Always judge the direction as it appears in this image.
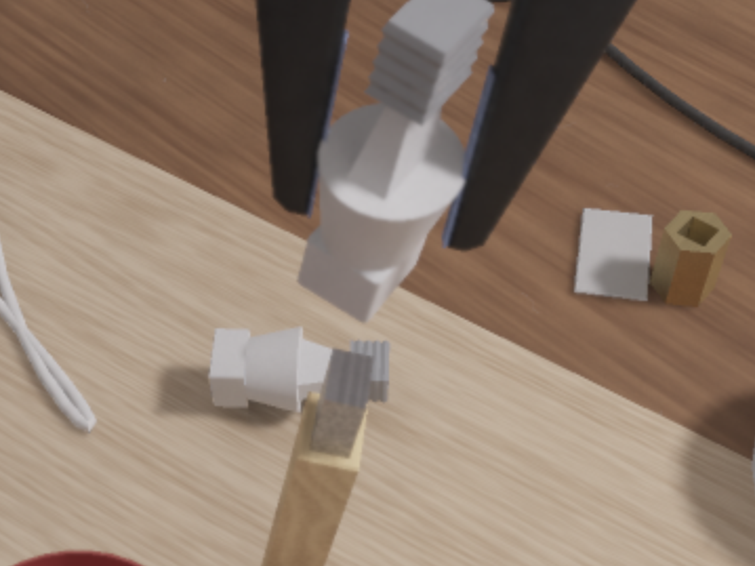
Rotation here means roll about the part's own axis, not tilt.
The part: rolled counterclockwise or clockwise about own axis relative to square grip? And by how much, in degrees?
clockwise, 24°
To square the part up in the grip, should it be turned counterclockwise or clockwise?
counterclockwise
